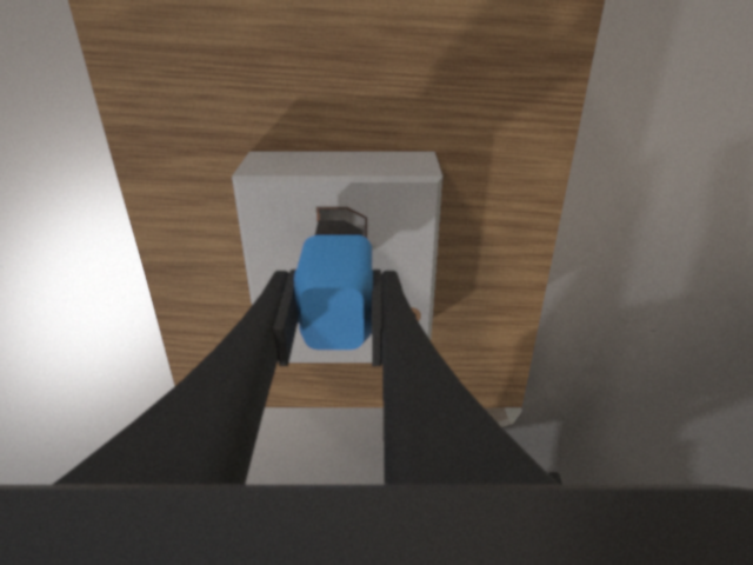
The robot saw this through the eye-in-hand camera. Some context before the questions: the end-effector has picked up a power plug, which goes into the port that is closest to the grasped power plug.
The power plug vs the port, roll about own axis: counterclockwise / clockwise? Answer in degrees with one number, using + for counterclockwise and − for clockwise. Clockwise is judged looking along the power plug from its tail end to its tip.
0

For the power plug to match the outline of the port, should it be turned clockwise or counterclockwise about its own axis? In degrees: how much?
0°

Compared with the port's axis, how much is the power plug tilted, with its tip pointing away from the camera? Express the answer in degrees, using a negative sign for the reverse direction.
0

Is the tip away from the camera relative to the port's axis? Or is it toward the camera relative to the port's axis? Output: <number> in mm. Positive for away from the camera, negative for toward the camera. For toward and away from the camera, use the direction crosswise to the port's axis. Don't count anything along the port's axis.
+0.2
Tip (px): (341, 250)
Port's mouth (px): (342, 239)
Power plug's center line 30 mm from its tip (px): (334, 308)
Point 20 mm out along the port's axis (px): (338, 273)
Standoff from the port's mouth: 6.4 mm
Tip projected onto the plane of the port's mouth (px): (342, 240)
